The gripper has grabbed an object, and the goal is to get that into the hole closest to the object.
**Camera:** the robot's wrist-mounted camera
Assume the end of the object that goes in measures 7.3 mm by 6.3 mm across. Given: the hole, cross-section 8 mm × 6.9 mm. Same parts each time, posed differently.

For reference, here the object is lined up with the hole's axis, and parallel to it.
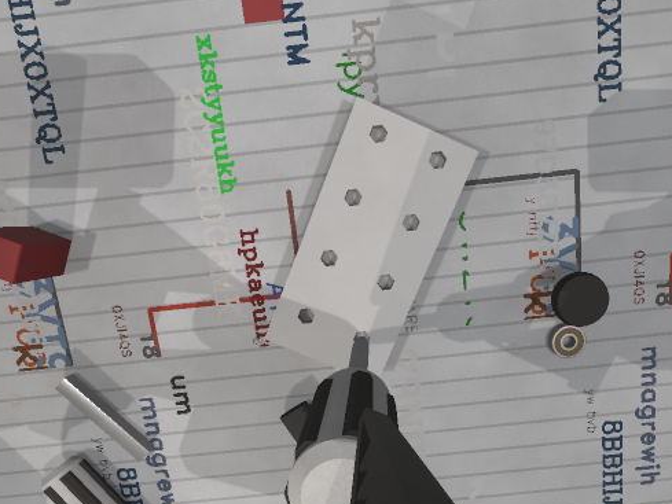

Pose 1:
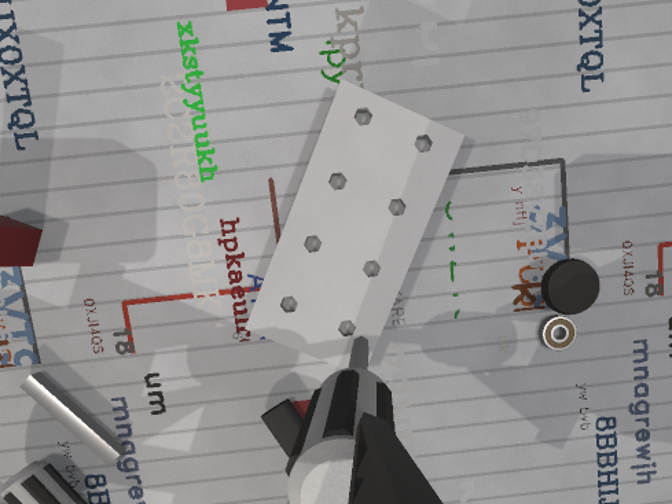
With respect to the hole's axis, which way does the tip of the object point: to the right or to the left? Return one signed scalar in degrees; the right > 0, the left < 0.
+2
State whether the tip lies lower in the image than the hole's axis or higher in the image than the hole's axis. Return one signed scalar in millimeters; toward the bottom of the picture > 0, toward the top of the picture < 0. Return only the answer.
+7
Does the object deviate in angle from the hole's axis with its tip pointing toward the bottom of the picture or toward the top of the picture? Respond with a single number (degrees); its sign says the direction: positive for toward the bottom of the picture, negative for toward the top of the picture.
-4
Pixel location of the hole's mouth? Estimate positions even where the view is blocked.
(346, 328)

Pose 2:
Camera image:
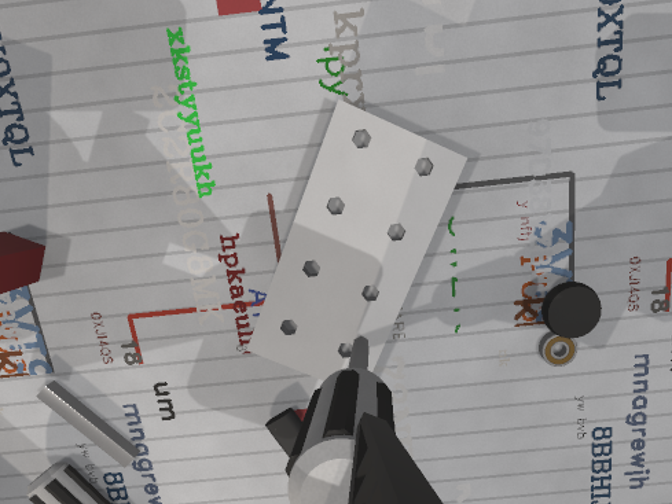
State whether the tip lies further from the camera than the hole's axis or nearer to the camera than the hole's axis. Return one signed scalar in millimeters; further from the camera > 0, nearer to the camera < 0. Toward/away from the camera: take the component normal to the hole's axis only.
-5
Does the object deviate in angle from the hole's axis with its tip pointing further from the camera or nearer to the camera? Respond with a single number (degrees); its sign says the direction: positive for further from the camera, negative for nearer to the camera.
+4
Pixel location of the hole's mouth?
(346, 350)

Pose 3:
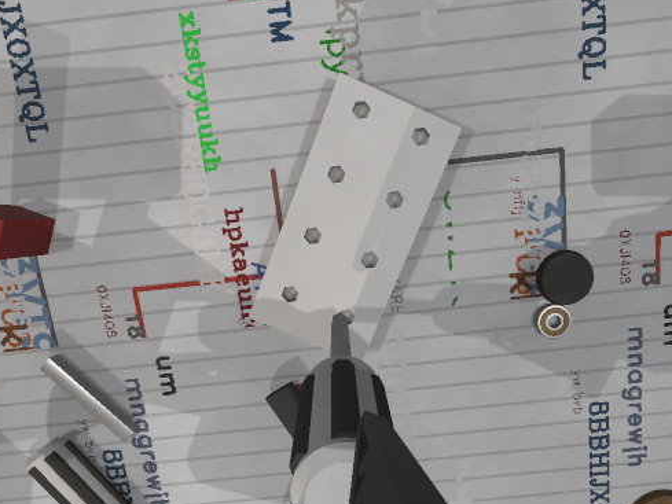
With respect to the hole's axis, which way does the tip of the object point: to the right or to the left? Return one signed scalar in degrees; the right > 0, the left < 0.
-4
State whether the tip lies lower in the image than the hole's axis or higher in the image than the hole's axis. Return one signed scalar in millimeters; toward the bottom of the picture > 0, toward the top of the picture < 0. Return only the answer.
-1
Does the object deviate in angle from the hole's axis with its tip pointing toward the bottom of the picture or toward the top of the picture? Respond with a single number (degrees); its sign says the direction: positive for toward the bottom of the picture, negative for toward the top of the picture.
-4
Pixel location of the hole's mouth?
(345, 317)

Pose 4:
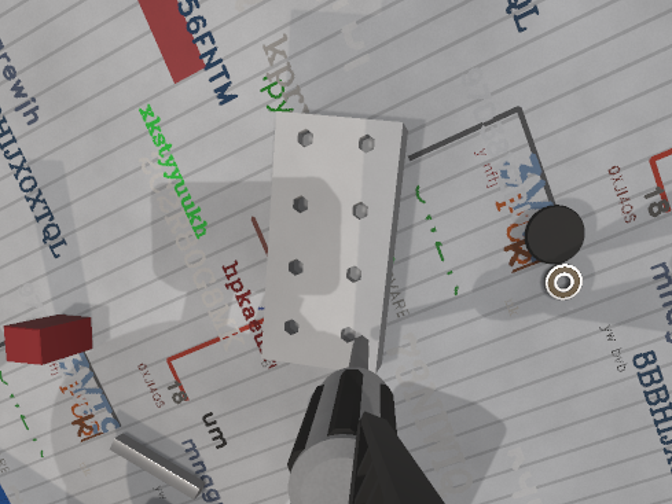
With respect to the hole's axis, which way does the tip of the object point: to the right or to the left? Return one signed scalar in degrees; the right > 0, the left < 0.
-9
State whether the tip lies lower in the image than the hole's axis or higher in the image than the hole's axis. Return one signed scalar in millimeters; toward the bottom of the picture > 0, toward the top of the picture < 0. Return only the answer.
+1
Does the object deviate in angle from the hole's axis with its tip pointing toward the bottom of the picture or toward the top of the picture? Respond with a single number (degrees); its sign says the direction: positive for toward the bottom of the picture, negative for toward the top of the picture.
-1
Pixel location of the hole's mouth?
(348, 334)
